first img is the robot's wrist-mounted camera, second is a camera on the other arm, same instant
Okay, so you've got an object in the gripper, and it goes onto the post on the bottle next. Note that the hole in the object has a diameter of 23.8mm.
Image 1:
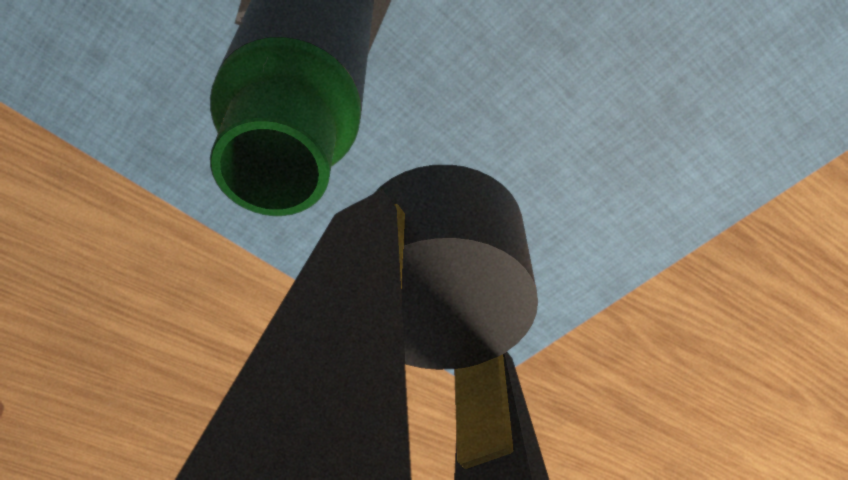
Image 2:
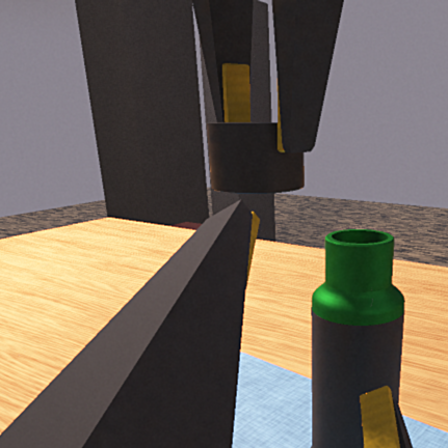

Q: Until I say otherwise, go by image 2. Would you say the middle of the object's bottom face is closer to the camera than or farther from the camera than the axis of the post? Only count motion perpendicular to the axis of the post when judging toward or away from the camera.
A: Closer
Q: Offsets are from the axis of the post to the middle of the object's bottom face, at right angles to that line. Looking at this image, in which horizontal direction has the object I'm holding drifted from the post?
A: To the left.
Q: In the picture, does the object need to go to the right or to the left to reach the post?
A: It needs to go to the right.
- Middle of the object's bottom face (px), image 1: (441, 231)
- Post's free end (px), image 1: (269, 171)
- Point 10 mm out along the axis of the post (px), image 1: (261, 202)
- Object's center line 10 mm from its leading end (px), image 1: (443, 270)
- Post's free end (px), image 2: (359, 236)
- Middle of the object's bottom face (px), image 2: (258, 187)
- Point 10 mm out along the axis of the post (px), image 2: (360, 205)
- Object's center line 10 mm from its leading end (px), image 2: (257, 153)
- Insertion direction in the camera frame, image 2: [0.00, 0.94, 0.34]
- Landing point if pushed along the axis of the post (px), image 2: (260, 237)
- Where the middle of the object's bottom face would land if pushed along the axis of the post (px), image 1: (438, 178)
